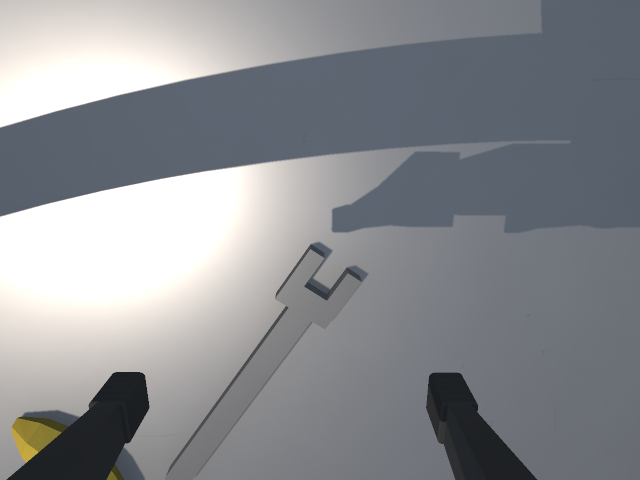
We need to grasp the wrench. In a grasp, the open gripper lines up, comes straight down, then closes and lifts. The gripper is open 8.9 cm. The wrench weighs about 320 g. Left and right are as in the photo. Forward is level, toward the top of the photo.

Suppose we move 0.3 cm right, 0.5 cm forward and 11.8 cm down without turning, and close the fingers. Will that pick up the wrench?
No.

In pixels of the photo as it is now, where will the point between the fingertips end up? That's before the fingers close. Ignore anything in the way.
[307, 255]

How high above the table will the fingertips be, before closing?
1.7 cm

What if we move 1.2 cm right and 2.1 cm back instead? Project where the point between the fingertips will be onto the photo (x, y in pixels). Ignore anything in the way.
[325, 445]

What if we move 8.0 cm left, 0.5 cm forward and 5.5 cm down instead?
[113, 301]

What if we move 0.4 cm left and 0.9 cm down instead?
[278, 374]

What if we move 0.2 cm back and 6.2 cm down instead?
[297, 309]

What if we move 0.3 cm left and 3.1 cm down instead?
[285, 339]

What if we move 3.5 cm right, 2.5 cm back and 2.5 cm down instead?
[383, 405]
